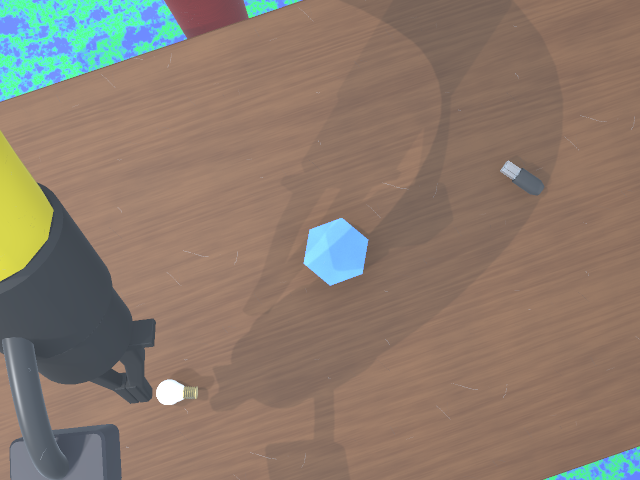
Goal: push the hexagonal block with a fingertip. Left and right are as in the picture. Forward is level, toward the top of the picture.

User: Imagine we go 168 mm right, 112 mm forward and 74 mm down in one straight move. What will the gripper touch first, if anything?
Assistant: The hexagonal block
